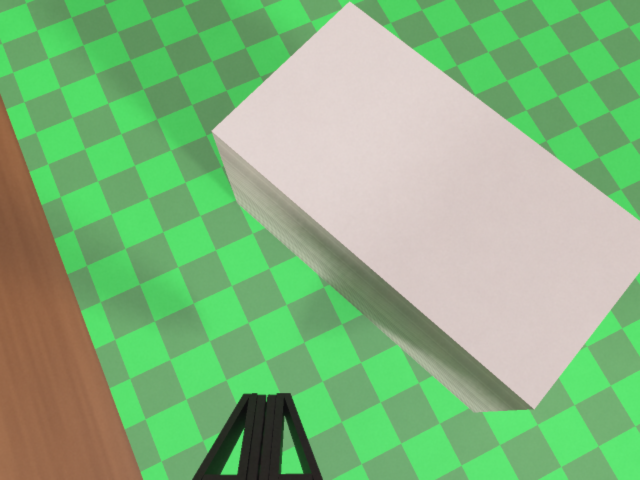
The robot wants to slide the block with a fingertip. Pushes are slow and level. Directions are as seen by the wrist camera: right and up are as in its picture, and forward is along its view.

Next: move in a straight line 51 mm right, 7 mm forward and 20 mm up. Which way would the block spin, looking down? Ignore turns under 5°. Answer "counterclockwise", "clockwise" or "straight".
counterclockwise
